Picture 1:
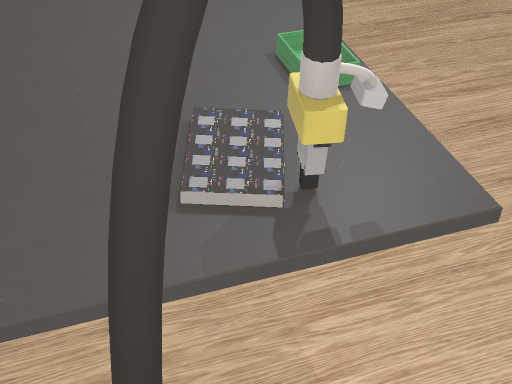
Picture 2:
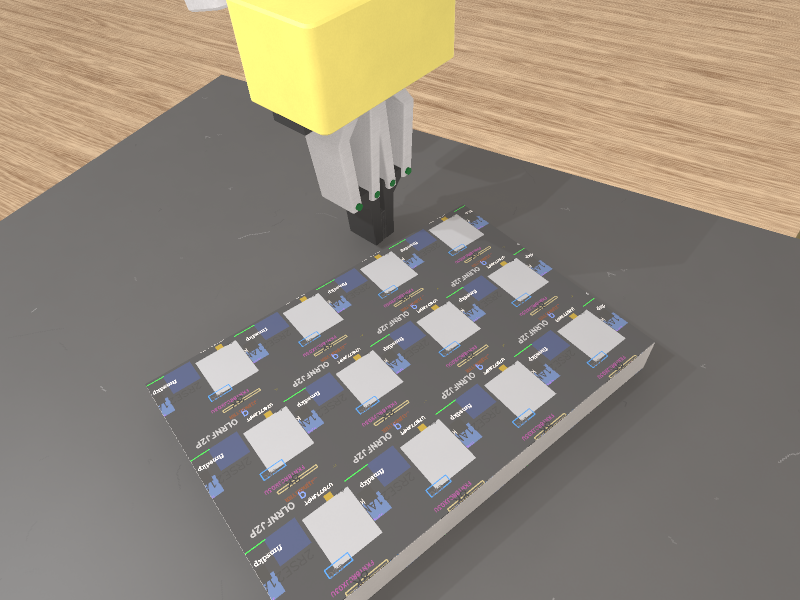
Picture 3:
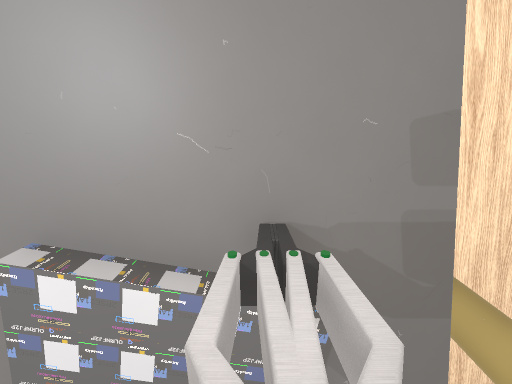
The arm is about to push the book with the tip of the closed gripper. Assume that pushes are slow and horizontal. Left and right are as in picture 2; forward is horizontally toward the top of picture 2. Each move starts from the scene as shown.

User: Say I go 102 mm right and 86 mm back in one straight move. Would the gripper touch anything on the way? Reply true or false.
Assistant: true

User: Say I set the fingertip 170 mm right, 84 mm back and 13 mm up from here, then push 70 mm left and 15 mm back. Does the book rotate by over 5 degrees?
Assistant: No.

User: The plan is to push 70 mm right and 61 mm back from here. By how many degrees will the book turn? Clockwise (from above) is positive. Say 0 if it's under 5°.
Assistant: 26
